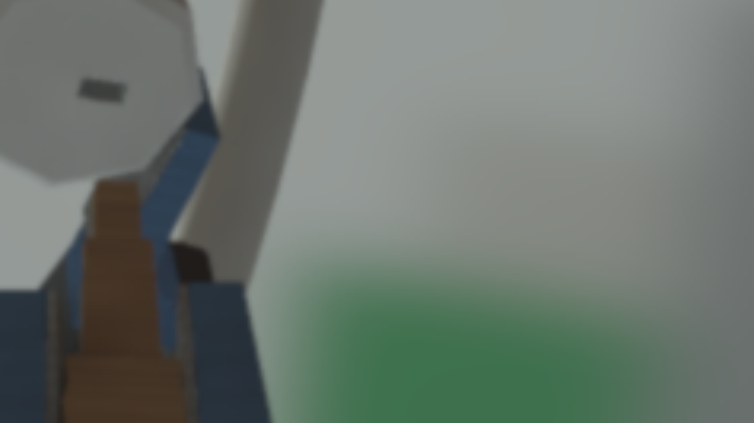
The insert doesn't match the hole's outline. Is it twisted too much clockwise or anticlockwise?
anticlockwise
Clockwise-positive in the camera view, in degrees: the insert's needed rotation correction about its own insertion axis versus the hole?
10°
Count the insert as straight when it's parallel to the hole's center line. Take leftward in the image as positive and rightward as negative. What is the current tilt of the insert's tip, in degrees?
-5°
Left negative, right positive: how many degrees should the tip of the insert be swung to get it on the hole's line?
-5°
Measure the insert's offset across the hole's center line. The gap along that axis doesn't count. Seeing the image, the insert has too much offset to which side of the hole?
The left
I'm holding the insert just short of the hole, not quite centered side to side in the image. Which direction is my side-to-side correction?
Rightward.
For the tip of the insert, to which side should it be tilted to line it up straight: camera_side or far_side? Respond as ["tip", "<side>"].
["tip", "camera_side"]
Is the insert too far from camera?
Yes
